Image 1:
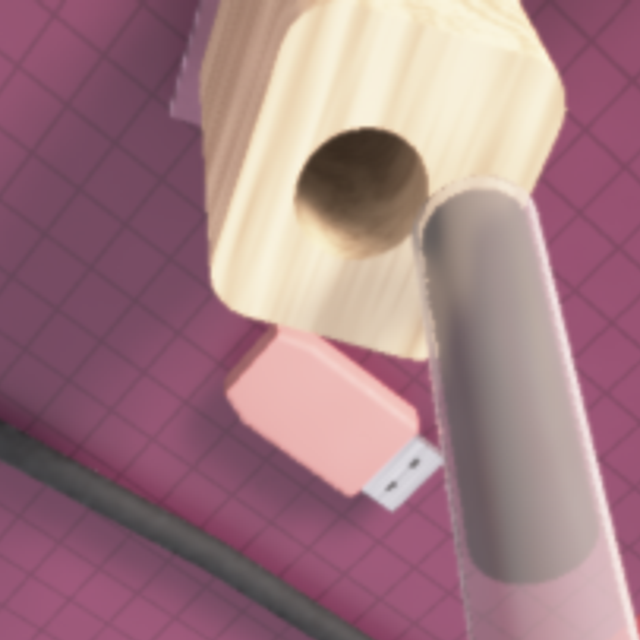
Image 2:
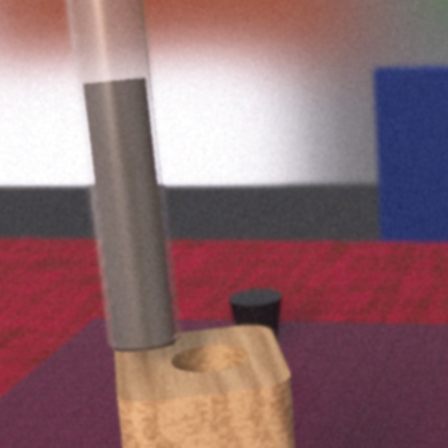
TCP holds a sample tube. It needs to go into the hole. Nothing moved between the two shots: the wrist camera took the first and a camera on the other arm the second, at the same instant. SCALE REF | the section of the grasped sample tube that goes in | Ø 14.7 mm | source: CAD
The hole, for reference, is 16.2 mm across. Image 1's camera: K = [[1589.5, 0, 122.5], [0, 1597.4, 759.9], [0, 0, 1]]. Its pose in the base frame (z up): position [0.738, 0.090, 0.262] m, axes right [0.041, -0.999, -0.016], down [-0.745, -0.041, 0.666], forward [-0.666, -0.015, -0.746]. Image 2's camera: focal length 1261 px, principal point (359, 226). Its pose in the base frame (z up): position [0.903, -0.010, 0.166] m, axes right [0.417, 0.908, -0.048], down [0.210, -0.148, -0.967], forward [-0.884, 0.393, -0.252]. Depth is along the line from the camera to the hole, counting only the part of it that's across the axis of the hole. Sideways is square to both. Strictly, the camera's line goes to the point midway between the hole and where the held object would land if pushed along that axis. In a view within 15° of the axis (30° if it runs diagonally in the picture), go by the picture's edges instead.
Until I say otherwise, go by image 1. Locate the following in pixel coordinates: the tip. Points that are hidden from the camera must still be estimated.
(473, 227)
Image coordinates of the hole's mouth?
(361, 195)
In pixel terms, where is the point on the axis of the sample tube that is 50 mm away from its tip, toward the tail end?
(527, 511)
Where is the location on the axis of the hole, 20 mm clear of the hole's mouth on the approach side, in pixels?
(378, 268)
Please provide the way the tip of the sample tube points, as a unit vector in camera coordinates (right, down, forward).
[0.03, -0.77, 0.64]
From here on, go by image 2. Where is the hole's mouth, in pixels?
(209, 358)
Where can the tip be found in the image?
(145, 344)
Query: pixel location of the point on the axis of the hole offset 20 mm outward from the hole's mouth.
(202, 266)
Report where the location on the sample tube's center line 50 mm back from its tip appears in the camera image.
(116, 100)
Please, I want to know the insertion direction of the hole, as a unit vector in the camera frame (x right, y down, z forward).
[0.05, 0.97, 0.25]
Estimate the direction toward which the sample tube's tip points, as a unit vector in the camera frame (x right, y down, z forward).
[0.10, 0.99, 0.12]
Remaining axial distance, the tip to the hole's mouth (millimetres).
5.1 mm
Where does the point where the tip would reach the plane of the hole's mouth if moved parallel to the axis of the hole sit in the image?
(147, 368)
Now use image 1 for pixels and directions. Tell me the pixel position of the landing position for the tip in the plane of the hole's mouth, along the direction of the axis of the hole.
(466, 210)
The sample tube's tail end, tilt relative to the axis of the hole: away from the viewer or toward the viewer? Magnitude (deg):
Away, 7°
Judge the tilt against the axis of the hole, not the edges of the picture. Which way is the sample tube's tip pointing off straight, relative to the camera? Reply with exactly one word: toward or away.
toward
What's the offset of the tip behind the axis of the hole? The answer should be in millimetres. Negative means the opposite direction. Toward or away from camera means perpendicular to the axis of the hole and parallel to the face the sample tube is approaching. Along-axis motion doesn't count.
6.5
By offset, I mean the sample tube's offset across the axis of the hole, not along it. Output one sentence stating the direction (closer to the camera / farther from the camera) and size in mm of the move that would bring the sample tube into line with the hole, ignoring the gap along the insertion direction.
Move it 6.5 mm closer to the camera.
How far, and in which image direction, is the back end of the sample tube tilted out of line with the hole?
4° to the left
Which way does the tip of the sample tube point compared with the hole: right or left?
Right
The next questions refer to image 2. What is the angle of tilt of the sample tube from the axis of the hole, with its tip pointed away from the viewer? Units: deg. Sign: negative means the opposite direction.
-8
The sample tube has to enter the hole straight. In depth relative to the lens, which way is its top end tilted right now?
Away from the lens
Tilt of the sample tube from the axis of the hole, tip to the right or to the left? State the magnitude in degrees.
Right, 1°
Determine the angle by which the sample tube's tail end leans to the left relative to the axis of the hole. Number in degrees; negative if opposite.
1
